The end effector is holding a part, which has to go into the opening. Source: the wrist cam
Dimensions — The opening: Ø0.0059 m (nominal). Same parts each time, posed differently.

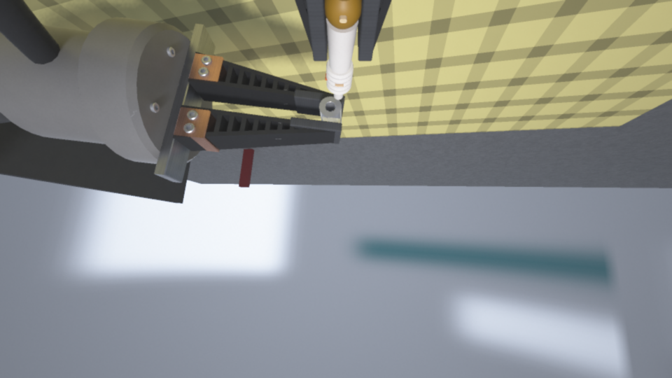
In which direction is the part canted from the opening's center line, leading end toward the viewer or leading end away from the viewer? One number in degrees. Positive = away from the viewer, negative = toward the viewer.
0

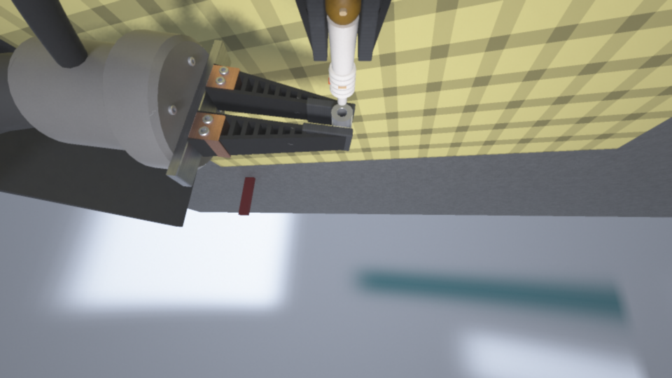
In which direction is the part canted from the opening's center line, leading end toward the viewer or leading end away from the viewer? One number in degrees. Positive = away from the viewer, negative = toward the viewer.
0

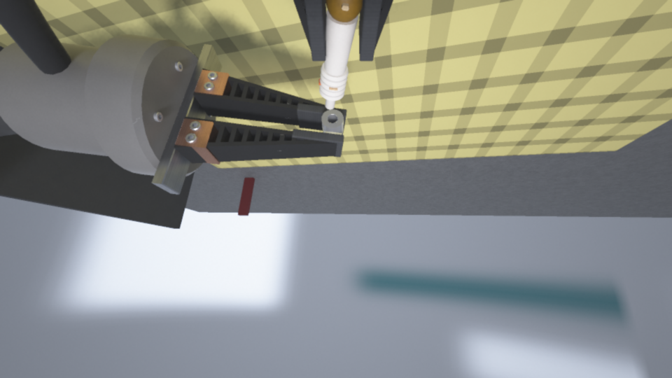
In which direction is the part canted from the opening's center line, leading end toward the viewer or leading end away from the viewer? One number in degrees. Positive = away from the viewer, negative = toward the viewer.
-5

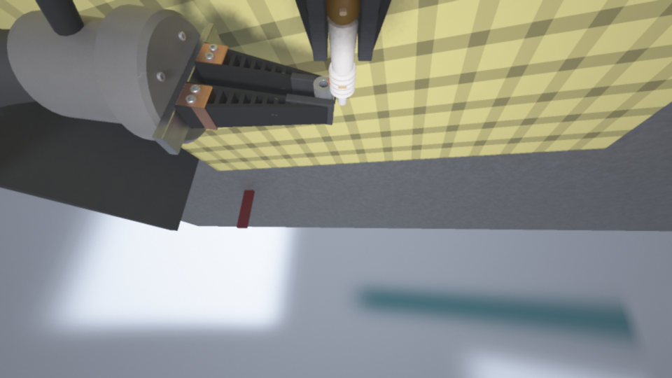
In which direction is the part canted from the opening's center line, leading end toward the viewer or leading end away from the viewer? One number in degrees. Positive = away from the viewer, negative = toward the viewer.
4

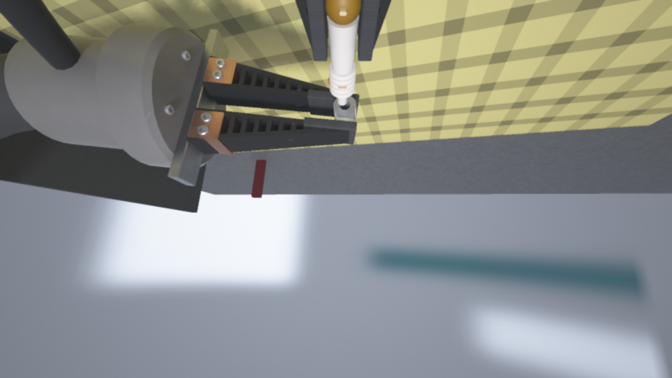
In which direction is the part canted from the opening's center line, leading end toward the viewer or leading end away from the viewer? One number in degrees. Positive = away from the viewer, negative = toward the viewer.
-4

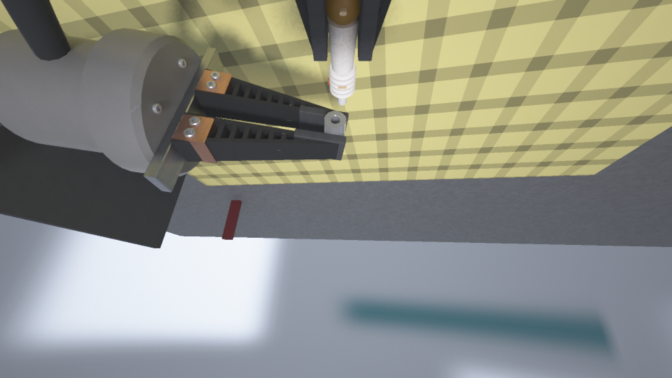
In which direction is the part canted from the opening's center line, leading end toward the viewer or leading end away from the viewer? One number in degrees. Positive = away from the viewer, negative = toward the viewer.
6

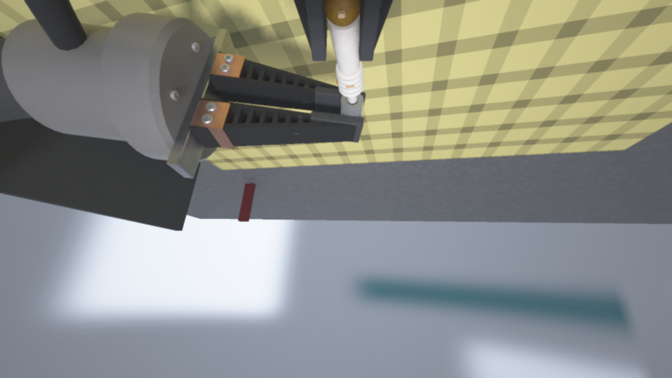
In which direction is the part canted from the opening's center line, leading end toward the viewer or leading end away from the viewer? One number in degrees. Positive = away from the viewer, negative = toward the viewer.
4

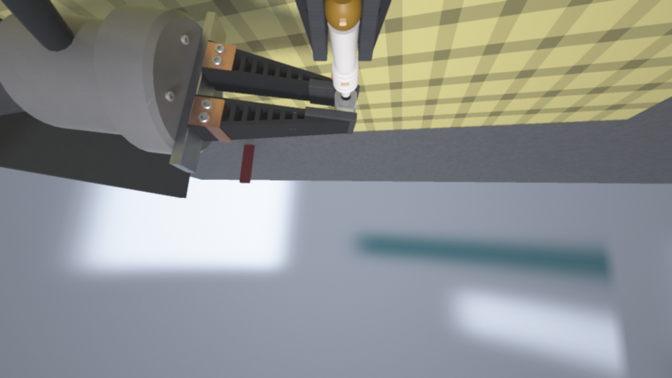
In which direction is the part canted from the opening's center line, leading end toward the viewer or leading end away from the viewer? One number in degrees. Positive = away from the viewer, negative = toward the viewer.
1
